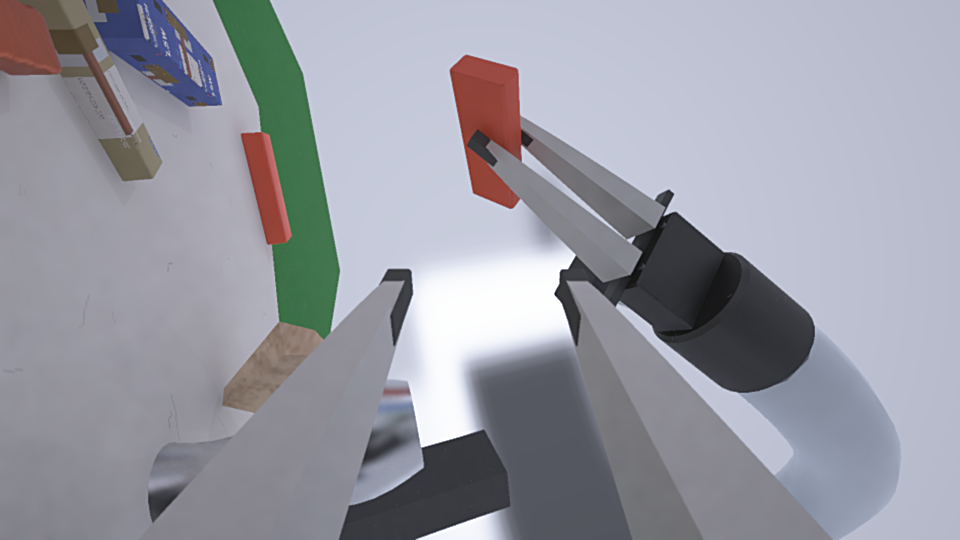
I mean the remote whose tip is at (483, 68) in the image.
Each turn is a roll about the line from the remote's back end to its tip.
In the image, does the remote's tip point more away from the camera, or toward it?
toward
